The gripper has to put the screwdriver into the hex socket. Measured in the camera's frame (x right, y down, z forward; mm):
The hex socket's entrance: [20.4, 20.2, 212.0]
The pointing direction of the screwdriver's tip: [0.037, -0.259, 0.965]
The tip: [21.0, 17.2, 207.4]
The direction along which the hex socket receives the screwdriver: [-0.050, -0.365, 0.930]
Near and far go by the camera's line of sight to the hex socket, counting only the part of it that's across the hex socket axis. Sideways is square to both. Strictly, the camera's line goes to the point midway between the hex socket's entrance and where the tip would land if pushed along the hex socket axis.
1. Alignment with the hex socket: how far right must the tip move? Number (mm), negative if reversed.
-1.8

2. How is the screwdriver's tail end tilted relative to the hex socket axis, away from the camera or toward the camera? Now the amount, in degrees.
8° toward

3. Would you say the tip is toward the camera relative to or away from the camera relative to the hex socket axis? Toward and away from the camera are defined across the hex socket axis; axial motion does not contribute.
toward

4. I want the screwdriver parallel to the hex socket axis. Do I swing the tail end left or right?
right
